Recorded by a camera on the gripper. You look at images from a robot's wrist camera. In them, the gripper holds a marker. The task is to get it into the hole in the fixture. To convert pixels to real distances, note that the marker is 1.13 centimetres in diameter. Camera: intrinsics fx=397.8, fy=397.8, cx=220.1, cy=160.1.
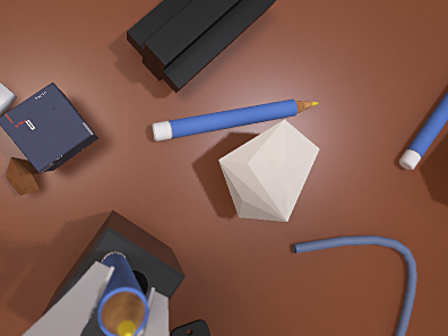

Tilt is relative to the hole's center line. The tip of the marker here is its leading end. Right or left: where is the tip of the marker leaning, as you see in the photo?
left
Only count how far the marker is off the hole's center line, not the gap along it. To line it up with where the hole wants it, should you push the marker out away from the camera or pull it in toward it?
Push out
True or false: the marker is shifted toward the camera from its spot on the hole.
True
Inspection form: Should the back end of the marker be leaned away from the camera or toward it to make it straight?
The back end should be leaned 7.3° away from the camera.
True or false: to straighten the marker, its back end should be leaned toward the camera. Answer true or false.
false
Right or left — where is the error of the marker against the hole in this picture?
Left
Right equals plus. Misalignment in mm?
-8.2 mm
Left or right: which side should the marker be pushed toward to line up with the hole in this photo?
right
